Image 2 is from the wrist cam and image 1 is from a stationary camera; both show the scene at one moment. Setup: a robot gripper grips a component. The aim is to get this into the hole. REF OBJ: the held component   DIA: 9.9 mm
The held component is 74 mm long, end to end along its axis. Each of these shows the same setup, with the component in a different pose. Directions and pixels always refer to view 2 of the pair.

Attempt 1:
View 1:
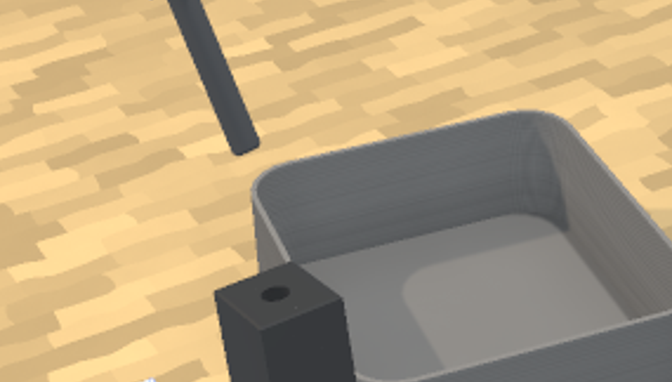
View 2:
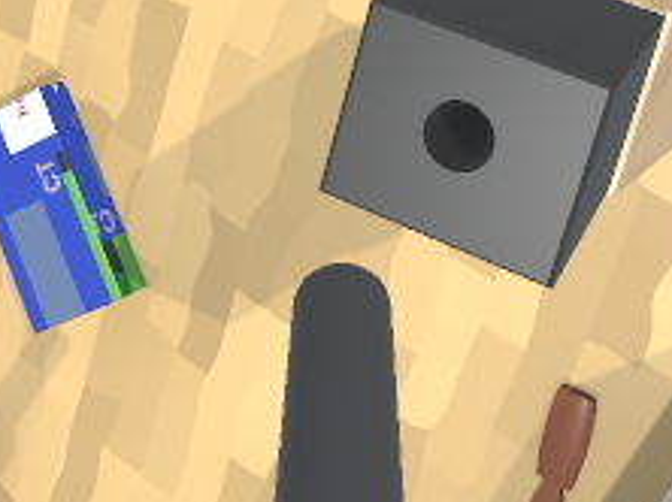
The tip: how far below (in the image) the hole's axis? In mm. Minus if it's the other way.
2

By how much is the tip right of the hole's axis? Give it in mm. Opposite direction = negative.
3

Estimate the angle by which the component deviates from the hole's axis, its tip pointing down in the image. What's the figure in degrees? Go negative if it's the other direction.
0

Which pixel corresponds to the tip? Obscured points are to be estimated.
(342, 304)

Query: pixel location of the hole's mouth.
(458, 136)

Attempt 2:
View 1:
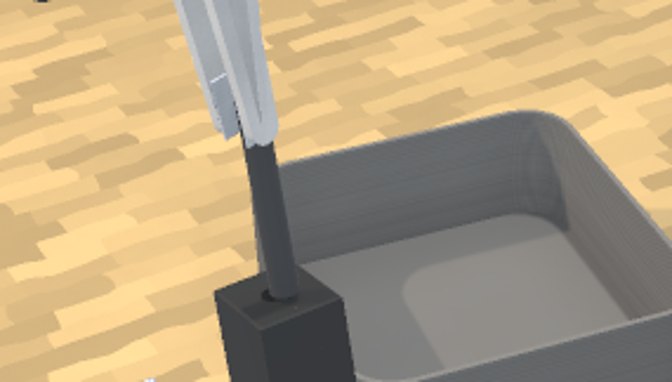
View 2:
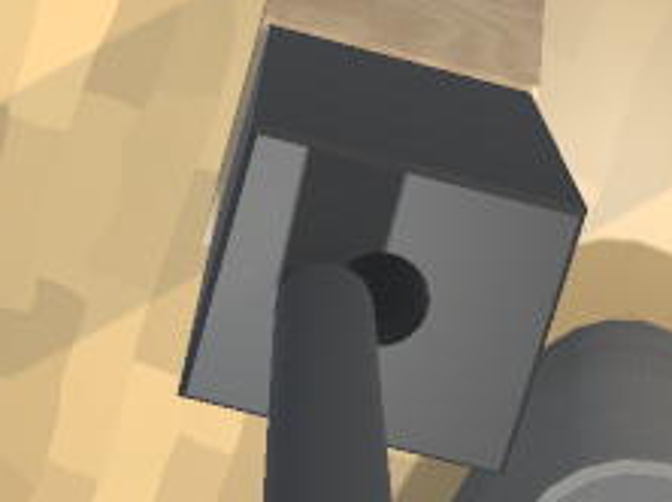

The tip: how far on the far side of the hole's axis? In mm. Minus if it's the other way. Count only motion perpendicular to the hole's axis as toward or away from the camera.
0

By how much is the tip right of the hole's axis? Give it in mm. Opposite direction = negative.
-6

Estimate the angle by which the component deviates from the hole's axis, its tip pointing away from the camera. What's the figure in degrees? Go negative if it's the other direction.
0

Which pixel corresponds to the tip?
(323, 304)

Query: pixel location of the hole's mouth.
(379, 299)

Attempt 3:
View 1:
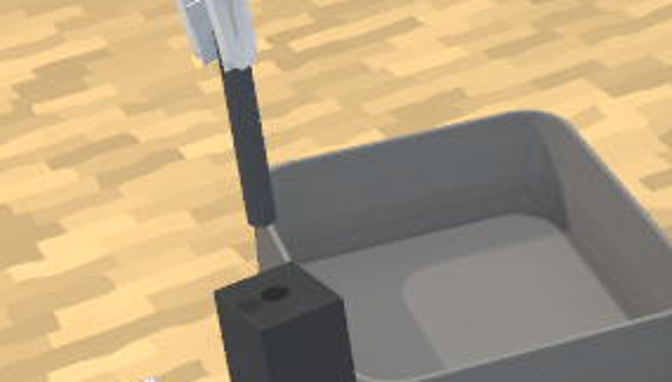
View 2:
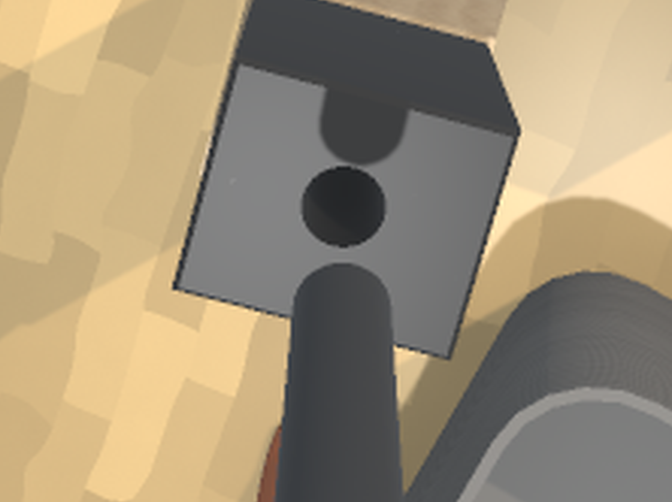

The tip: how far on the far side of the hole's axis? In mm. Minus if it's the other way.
0

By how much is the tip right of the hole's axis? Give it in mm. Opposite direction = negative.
0

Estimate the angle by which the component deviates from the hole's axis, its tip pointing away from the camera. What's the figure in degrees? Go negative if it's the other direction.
0

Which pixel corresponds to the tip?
(342, 304)

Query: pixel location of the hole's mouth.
(343, 207)

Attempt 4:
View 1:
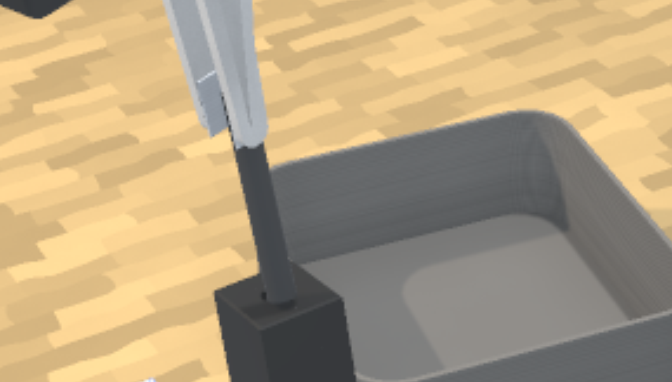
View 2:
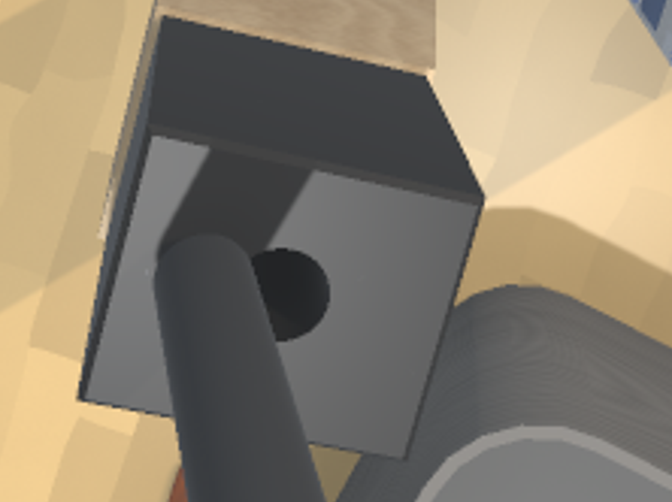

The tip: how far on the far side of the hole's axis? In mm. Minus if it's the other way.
-4

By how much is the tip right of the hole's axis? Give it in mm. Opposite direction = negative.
-8

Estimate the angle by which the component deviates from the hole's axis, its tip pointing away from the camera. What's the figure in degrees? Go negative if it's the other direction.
-2

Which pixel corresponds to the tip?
(202, 274)

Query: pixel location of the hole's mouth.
(280, 295)

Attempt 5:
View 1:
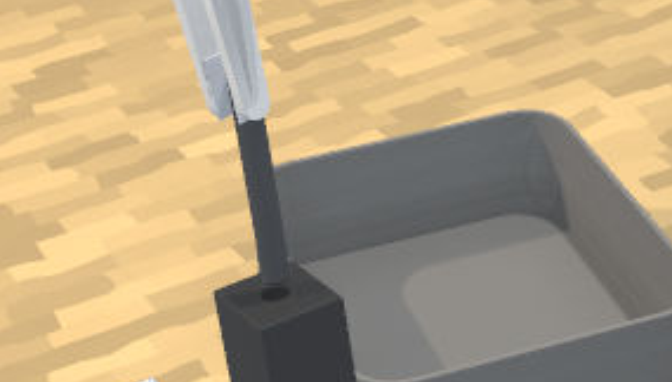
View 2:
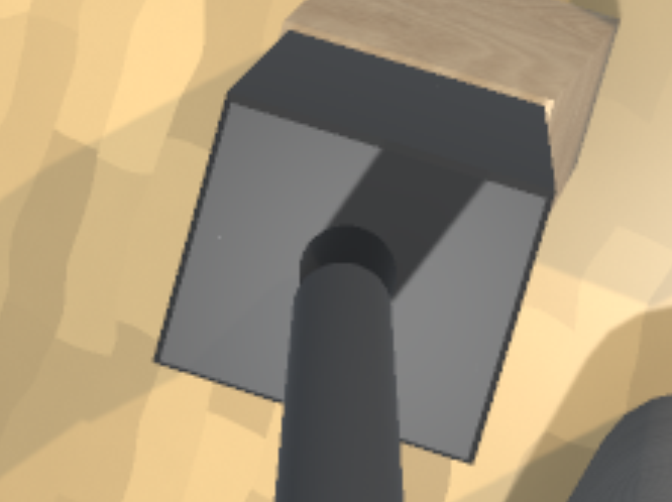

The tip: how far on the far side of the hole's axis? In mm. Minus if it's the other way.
2

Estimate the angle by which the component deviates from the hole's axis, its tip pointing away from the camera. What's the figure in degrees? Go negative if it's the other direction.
-3

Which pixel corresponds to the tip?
(342, 304)

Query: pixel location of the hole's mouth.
(347, 273)
